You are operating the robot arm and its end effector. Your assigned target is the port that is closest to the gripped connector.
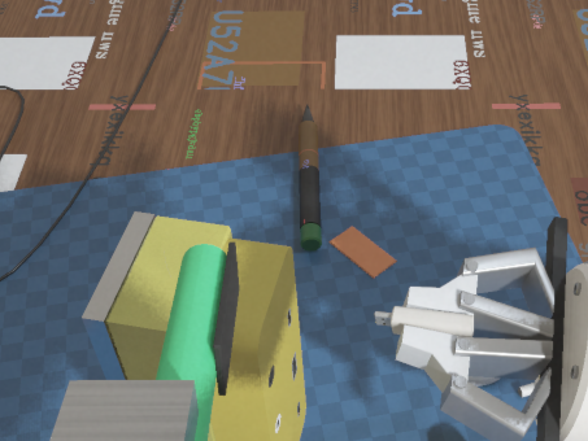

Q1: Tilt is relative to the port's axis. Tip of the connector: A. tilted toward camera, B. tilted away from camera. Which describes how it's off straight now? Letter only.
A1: B
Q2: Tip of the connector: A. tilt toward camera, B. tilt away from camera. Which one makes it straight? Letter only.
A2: A
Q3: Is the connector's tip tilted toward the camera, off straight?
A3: No.
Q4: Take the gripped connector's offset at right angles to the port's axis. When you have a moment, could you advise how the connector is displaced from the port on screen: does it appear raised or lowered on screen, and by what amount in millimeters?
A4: Raised, 5.2 mm
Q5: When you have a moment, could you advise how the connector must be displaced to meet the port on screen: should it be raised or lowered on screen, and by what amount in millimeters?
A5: Lowered, 5.2 mm
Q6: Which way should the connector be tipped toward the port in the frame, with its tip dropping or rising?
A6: rising
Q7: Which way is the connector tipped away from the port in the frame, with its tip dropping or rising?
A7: dropping
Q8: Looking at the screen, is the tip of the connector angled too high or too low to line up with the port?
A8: Too low
